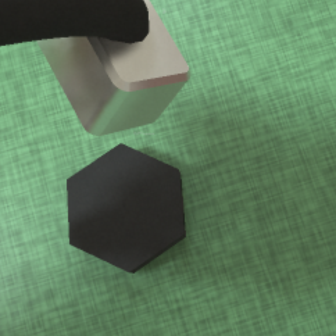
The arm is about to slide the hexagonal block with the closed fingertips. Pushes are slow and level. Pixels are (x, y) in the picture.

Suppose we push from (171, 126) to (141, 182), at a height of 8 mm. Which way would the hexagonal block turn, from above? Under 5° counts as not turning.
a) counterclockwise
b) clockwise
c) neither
c
